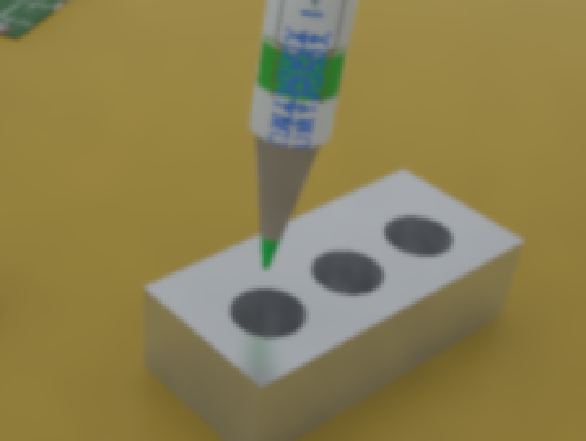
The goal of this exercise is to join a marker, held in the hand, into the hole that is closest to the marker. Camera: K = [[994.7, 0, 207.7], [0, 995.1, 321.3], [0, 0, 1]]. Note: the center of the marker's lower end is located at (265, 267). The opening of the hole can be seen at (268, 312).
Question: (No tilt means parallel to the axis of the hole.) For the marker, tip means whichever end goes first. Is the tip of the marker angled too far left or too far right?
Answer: Too far left

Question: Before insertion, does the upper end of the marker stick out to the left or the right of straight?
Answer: right

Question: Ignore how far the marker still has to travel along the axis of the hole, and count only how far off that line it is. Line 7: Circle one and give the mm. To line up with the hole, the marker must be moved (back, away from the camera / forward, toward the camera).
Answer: Forward, toward the camera, 3 mm

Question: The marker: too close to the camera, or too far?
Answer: Too far

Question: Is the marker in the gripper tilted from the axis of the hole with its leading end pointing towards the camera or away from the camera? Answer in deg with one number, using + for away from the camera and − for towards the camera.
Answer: -7

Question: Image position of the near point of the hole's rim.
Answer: (265, 337)

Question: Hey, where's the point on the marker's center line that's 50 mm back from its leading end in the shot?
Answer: (305, 36)

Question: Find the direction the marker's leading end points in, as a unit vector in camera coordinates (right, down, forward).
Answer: [-0.12, 0.82, 0.55]

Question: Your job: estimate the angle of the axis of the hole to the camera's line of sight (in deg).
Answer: 50°

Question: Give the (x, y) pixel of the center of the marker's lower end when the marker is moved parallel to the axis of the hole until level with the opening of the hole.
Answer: (262, 302)

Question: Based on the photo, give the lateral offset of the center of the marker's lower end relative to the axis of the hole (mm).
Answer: 4 mm
